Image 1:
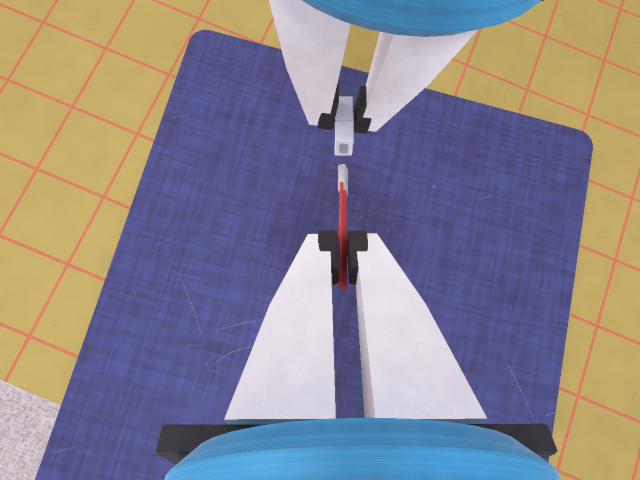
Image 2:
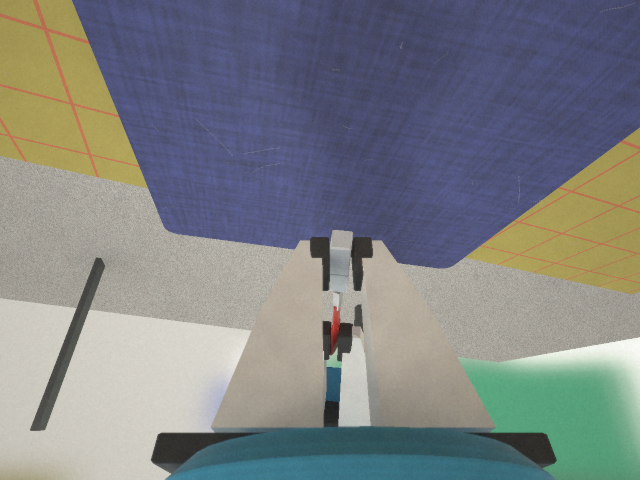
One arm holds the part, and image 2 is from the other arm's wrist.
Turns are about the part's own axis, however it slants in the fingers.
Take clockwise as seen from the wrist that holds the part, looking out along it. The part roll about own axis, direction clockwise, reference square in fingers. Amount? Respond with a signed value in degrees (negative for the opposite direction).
-17
